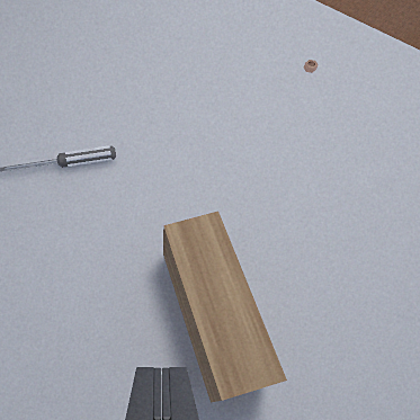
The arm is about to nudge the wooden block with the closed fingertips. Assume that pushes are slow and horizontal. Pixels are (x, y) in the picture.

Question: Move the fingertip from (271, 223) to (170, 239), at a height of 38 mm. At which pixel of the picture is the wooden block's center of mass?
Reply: (214, 306)

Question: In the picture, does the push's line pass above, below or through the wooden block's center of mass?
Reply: Above it

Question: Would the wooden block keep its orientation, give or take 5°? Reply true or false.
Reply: false
